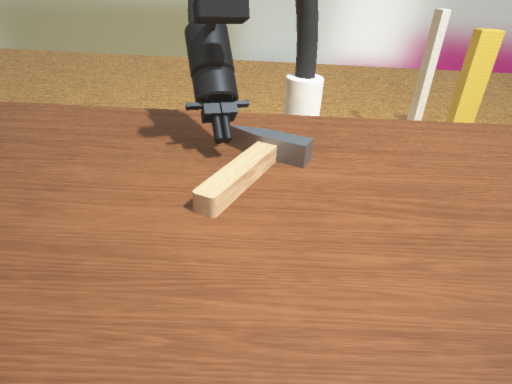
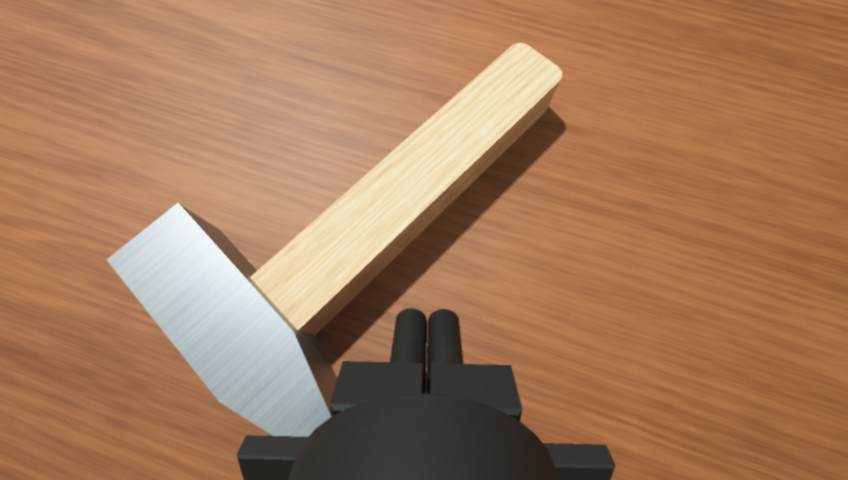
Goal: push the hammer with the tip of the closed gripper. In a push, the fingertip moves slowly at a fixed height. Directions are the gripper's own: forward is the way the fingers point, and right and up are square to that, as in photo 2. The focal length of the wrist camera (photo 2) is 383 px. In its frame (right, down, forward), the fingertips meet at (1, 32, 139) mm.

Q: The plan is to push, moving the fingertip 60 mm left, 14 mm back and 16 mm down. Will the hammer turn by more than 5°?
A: Yes

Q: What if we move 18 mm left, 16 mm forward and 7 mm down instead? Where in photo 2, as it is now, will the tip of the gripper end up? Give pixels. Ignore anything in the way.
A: (382, 315)

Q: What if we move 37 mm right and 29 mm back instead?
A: (552, 392)

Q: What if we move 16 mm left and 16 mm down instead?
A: (383, 361)

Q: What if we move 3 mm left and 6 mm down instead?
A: (419, 341)

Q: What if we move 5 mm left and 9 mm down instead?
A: (412, 346)
